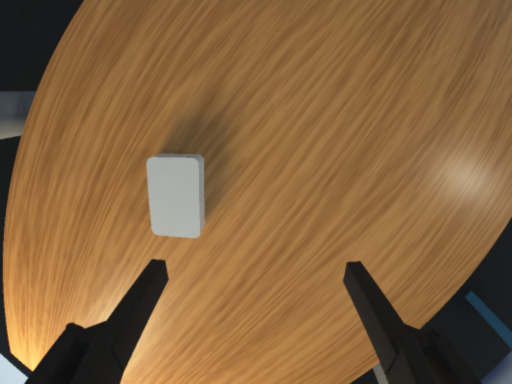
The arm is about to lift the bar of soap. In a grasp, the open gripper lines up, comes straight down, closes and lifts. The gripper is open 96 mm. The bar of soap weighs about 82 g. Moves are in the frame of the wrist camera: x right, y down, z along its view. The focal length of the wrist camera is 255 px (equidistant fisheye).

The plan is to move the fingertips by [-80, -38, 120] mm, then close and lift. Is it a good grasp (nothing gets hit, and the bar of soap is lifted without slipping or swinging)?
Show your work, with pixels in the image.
Open fingertips: [134, 196] and [223, 197]
Their height above the table: 15 mm
Way in: clear.
The fingers overlap it by 9 mm from their tips.
Width at the pads: 52 mm
Once gripped, the pads press on it head-on.
Weight: about 82 g
Center of mass: [176, 195], 1 mm horizontally from the middle of where it's gripped
The pads can hold that.
Answer: Yes

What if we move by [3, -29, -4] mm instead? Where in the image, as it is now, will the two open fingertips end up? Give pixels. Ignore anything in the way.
[166, 218] and [354, 220]

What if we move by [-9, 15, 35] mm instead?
[173, 275] and [313, 278]

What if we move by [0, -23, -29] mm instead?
[141, 239] and [370, 241]

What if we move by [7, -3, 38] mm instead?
[195, 250] and [336, 251]
